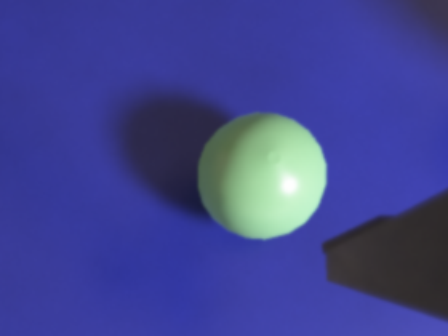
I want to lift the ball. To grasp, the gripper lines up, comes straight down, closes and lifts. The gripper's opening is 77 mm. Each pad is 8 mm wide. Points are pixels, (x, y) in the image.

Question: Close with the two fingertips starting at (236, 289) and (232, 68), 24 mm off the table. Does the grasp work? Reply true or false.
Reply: true
